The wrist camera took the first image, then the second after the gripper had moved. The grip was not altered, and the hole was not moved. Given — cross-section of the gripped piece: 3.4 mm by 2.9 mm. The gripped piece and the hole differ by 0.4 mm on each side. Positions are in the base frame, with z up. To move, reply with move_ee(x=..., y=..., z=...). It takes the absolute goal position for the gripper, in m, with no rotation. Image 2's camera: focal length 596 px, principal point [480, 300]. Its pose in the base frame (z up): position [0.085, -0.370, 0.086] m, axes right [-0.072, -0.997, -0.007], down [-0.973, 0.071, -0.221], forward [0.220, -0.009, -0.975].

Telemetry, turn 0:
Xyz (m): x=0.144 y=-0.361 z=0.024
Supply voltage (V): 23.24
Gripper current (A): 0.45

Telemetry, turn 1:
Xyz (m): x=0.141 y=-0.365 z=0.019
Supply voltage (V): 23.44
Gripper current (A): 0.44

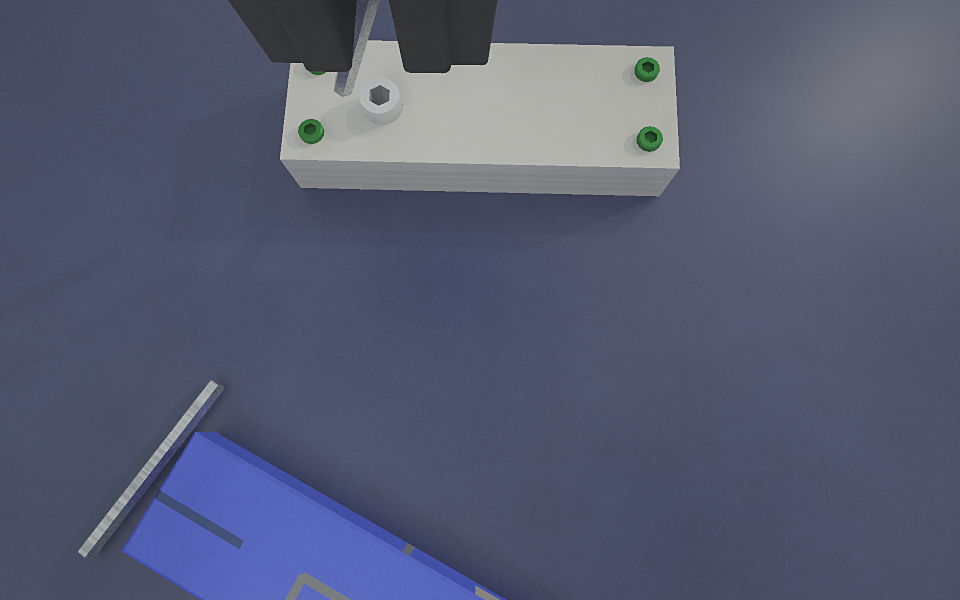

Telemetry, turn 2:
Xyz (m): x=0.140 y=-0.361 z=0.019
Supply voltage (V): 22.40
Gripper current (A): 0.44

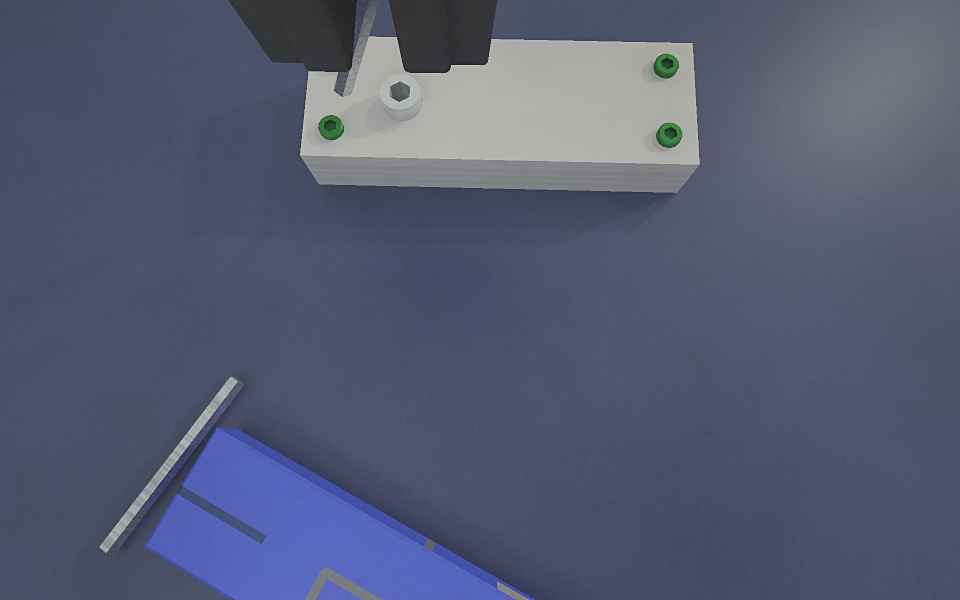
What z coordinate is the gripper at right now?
0.019 m
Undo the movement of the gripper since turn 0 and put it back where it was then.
move_ee(x=0.144, y=-0.361, z=0.024)
